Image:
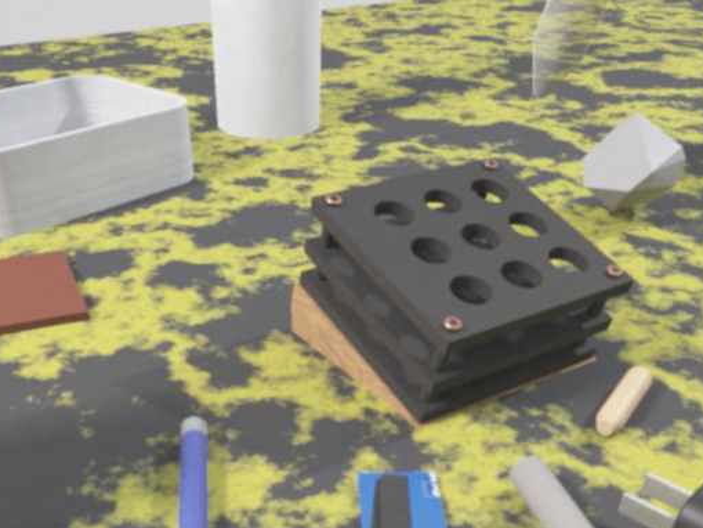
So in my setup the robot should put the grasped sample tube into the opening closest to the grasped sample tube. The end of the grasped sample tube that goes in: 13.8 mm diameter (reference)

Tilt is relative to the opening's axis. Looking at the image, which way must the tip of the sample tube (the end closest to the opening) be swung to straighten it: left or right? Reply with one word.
right

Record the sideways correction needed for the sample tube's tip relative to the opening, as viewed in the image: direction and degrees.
Right, 2°

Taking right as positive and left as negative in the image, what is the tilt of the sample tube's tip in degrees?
-2°

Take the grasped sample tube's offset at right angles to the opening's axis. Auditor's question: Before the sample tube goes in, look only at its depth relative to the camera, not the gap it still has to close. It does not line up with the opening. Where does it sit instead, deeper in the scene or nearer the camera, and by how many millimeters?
Deeper in the scene, 4.0 mm

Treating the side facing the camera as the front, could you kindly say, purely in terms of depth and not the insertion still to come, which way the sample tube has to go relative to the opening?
Toward the front
